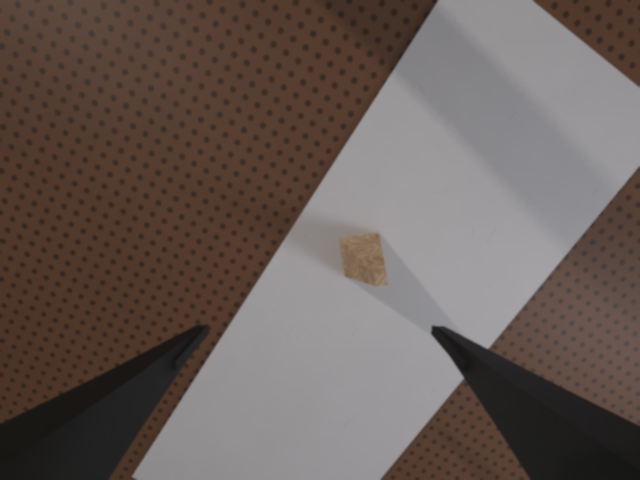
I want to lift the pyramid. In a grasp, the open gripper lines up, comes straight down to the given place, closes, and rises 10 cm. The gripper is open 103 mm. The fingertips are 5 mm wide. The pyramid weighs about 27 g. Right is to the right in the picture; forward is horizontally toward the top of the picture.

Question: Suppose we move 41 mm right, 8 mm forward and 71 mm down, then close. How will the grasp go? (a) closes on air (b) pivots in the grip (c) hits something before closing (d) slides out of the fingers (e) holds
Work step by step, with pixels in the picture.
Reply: Open fingertips: [305, 270] and [444, 270]
Their height above the table: 50 mm
Way in: clear.
The fingers overlap it by 27 mm from their tips.
Width at the pads: 17 mm
Once gripped, the pads press on it about 15° from head-on.
Weight: about 27 g
Center of mass: [365, 260], 2 mm horizontally from the middle of where it's gripped
The pads can hold that.
Answer: e

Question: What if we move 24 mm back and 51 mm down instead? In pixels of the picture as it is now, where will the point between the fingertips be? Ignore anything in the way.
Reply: [320, 324]

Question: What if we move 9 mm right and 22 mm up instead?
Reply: [345, 358]
